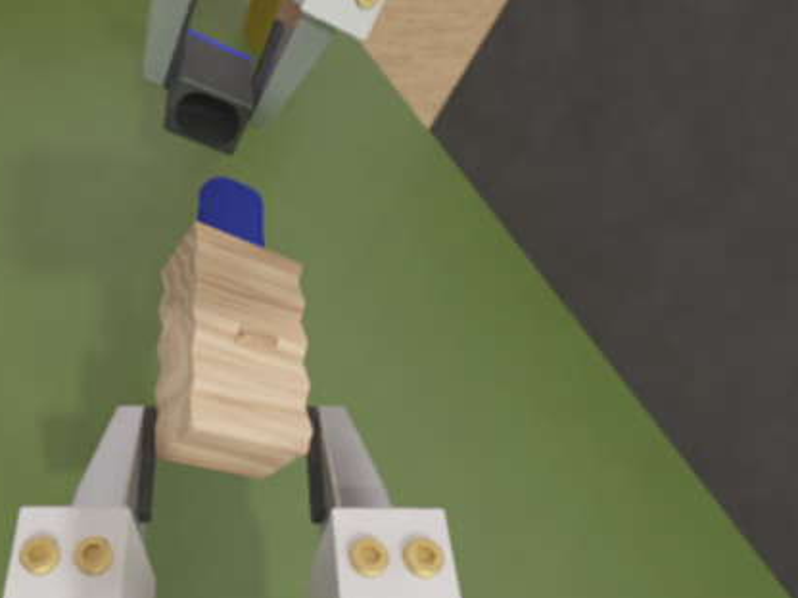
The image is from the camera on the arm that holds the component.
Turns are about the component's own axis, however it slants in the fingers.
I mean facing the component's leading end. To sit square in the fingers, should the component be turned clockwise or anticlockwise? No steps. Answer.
Clockwise
